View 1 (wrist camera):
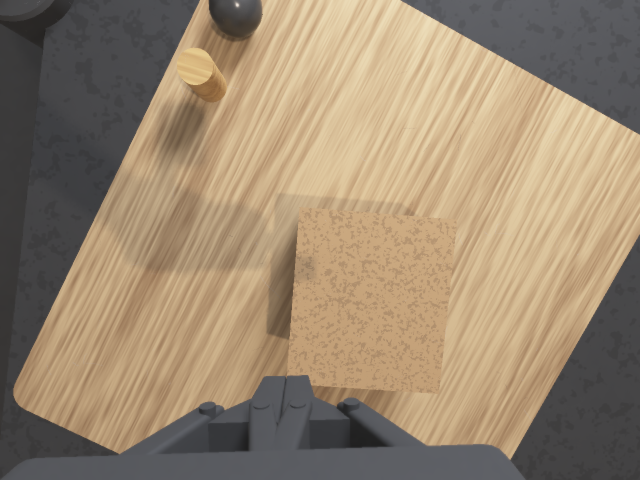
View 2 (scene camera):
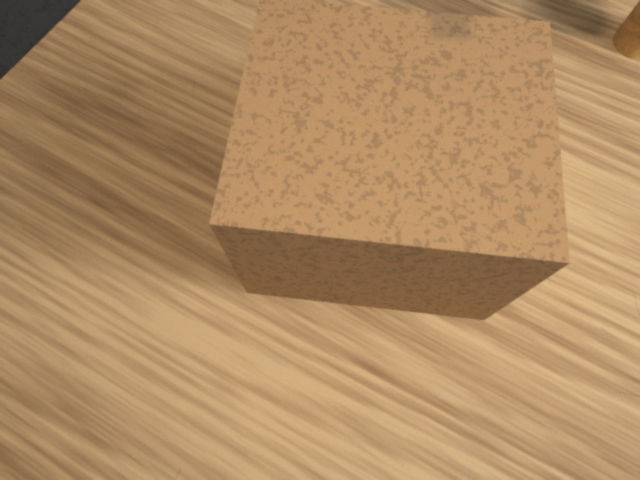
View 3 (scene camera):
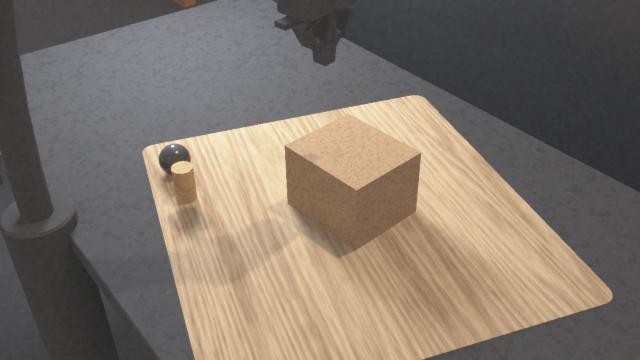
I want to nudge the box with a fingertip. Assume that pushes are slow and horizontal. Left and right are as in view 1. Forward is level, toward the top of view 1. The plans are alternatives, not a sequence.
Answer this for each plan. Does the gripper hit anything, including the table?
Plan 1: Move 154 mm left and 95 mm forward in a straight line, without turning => No.
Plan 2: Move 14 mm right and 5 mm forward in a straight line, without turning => No.
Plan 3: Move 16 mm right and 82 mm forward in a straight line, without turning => No.
